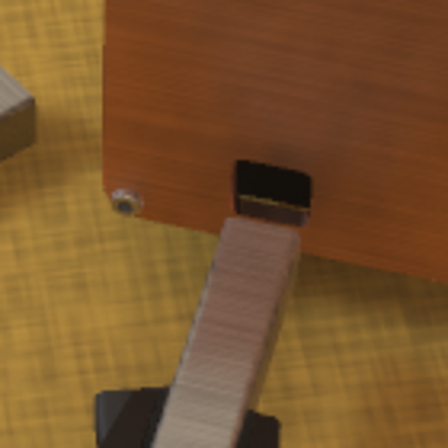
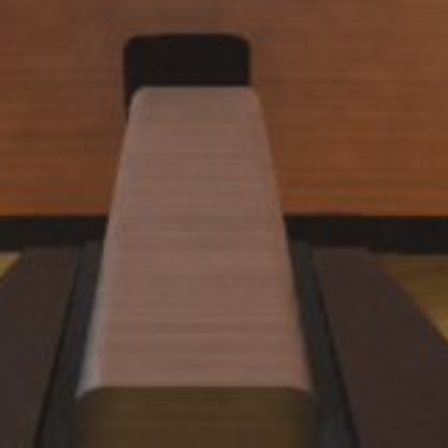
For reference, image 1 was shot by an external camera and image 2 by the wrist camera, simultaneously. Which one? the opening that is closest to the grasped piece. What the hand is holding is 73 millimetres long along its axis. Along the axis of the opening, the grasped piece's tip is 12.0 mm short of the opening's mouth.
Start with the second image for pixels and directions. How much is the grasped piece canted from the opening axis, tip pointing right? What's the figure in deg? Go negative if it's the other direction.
0
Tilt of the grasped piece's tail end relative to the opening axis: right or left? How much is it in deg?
0 degrees
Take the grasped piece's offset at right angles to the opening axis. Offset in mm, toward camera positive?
-3.2 mm
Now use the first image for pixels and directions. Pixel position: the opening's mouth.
(270, 193)
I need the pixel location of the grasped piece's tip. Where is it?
(261, 248)
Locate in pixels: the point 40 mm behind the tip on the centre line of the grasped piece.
(213, 401)
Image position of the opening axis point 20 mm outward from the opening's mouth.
(247, 266)
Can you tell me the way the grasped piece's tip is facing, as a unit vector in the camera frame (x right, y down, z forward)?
[0.26, -0.70, 0.66]
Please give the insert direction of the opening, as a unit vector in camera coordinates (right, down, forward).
[0.26, -0.70, 0.66]
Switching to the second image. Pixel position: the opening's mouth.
(187, 96)
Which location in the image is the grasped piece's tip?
(196, 147)
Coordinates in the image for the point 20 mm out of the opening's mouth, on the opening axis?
(186, 141)
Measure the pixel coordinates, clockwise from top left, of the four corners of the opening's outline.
(122, 34), (252, 34), (251, 157), (124, 157)
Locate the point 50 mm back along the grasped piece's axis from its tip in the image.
(196, 330)
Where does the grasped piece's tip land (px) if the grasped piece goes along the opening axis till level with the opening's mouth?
(196, 120)
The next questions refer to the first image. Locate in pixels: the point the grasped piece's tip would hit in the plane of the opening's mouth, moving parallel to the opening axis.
(275, 205)
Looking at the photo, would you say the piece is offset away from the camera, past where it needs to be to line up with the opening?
Yes
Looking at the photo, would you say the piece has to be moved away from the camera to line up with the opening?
No
